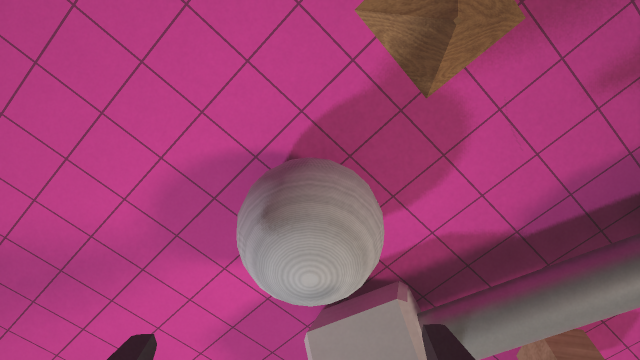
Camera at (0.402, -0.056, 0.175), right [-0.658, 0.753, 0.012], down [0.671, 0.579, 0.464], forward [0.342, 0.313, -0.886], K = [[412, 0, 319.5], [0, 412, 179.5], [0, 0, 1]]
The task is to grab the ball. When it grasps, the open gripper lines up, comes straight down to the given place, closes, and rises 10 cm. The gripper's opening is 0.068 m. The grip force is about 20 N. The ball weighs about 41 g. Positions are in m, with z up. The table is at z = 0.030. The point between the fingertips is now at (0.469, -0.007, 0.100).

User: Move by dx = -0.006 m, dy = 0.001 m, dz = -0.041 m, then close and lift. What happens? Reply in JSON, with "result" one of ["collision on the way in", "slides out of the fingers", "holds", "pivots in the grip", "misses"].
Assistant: {"result": "holds"}

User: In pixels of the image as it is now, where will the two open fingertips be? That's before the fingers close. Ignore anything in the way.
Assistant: (208, 233) and (410, 225)

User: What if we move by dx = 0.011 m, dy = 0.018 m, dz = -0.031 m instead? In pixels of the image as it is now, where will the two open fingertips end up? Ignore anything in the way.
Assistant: (214, 306) and (411, 299)

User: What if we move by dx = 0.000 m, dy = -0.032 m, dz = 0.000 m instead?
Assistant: (32, 274) and (327, 264)
